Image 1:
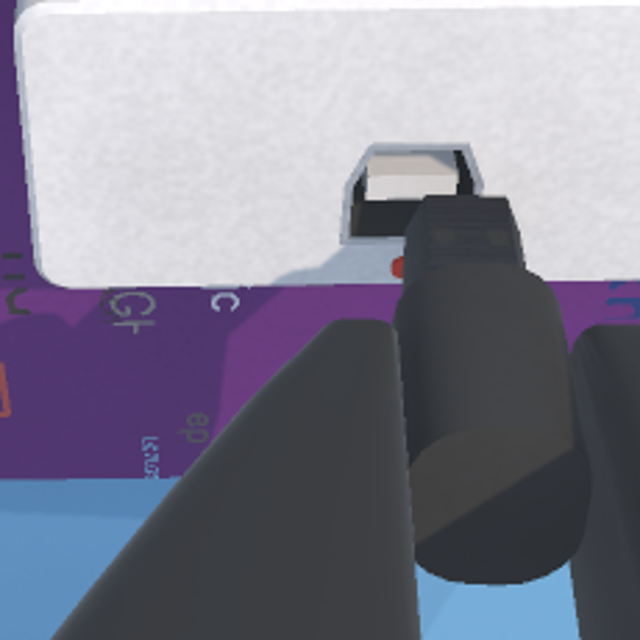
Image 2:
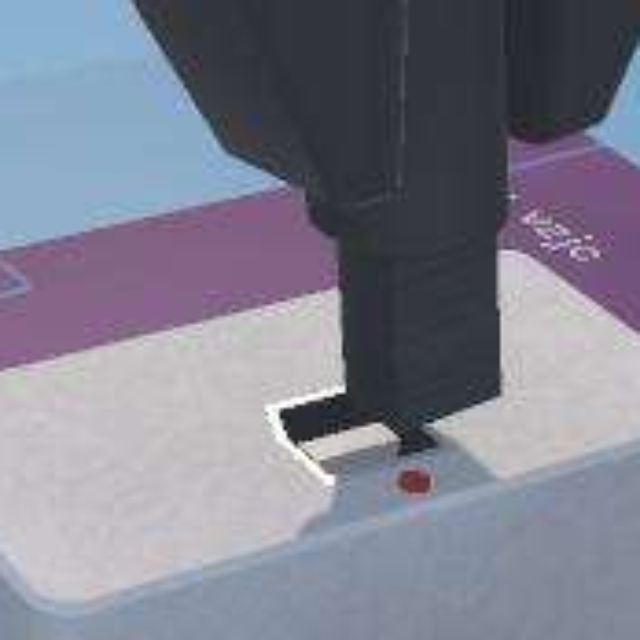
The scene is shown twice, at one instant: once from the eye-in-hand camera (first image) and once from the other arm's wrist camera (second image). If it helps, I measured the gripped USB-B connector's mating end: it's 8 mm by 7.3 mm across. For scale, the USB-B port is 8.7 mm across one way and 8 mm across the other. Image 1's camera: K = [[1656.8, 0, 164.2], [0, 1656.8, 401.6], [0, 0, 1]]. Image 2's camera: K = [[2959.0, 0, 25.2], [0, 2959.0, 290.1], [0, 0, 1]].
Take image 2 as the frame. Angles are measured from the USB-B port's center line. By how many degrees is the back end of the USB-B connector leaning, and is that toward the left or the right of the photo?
9°, toward the left.

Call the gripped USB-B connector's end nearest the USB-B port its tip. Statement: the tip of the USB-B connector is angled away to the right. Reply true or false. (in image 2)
true

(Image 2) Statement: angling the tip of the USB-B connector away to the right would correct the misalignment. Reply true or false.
false

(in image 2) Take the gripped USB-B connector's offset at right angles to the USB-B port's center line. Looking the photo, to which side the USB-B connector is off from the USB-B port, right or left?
Right

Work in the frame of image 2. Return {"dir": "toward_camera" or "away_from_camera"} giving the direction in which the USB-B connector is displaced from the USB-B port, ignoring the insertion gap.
{"dir": "away_from_camera"}

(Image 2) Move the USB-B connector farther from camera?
No

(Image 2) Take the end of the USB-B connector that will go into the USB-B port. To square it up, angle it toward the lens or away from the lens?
Away from the lens
